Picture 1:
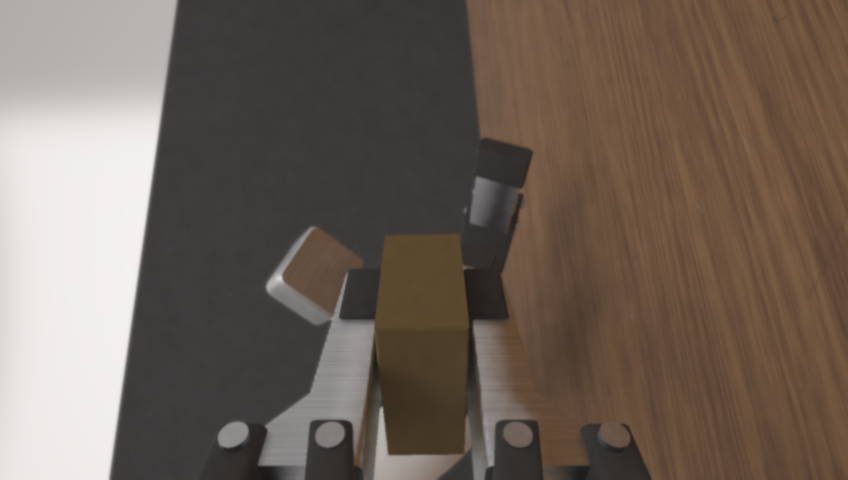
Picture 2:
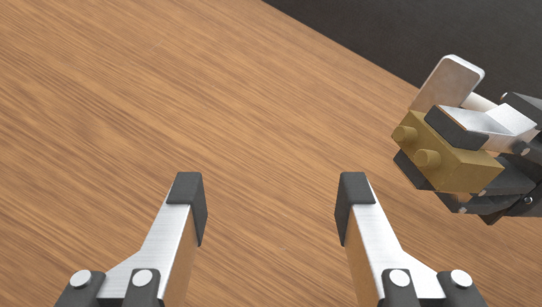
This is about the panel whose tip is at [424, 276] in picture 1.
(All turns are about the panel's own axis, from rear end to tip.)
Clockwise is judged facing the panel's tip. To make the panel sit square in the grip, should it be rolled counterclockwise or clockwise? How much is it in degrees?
1 degree counterclockwise
